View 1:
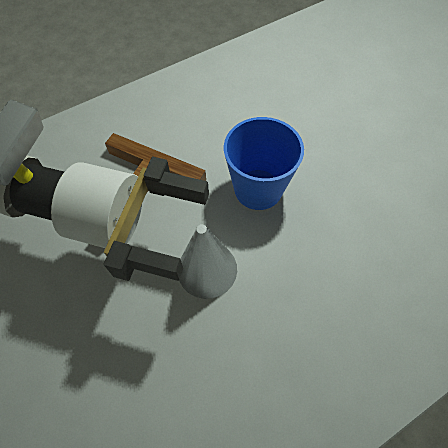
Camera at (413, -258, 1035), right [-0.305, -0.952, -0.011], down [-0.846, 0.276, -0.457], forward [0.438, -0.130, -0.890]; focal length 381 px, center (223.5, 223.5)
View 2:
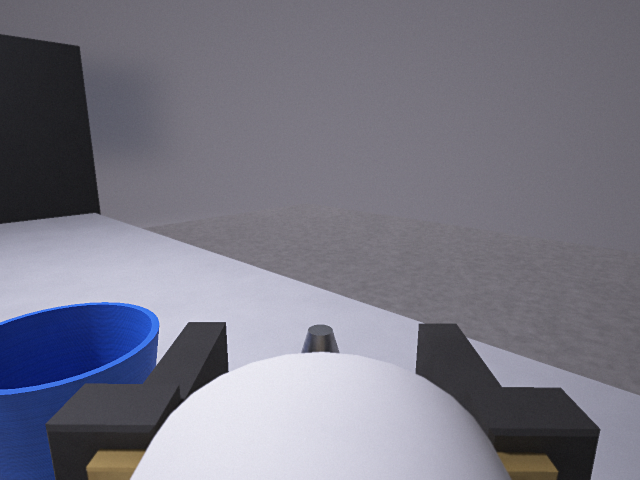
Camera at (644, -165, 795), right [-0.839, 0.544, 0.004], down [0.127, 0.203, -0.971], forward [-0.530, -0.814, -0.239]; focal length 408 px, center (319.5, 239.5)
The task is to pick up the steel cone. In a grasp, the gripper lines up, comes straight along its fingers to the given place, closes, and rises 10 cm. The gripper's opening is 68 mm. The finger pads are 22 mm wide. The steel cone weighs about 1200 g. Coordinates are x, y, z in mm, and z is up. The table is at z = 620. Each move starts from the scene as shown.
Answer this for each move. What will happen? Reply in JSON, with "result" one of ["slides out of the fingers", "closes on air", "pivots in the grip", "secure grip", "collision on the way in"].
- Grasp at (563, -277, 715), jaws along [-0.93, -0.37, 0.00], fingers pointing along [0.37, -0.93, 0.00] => {"result": "slides out of the fingers"}
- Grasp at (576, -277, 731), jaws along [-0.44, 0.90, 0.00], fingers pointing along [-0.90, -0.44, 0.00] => {"result": "closes on air"}
